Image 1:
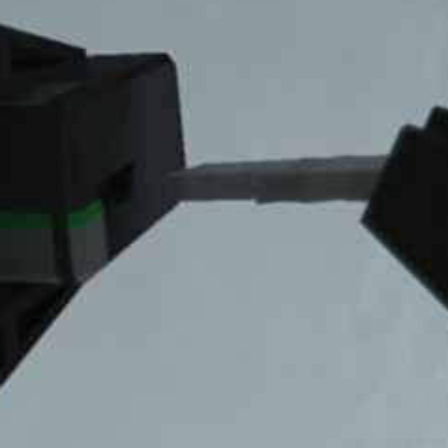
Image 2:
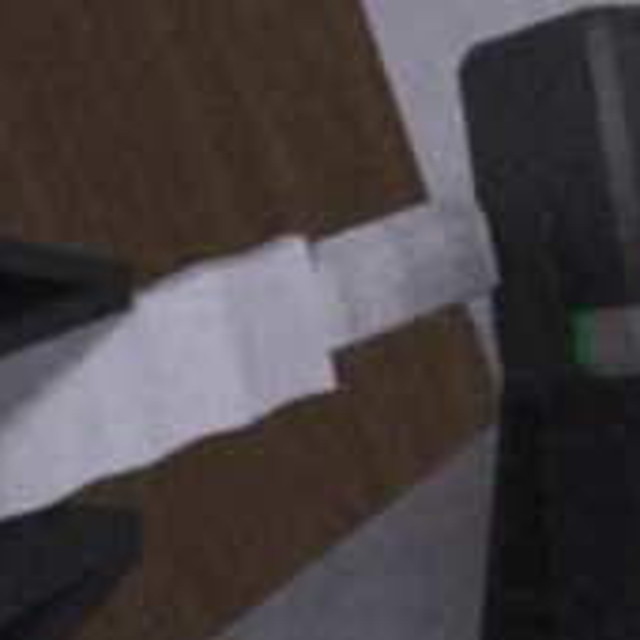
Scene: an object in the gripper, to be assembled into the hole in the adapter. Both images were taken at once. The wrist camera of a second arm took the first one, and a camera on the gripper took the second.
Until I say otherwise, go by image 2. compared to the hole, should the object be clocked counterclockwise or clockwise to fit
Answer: counterclockwise

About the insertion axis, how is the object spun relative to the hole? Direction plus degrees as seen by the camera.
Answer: CW 9°
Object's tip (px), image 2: [481, 245]
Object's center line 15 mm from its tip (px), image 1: [288, 179]
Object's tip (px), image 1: [183, 183]
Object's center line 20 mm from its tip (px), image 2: [226, 341]

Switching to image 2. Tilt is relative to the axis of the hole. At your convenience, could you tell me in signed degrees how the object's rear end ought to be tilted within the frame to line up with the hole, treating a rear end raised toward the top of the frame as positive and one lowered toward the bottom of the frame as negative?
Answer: +9°

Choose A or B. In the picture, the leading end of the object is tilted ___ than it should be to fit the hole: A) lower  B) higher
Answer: B
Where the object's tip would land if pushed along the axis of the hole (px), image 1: [129, 183]

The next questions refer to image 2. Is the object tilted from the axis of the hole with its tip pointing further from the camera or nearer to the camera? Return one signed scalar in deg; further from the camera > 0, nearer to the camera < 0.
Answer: -6

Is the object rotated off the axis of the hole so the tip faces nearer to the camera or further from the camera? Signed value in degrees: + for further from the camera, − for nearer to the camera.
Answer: -6
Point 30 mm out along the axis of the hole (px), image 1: [353, 189]
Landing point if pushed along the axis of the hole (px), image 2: [563, 230]
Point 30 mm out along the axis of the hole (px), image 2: [193, 340]
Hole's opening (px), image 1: [117, 187]
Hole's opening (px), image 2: [566, 266]

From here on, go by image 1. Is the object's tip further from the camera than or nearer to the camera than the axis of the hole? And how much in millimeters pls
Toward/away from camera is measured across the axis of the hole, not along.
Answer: 2.6 mm further

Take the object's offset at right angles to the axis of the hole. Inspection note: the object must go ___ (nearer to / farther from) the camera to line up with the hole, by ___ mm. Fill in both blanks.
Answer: Nearer to, 2.6 mm
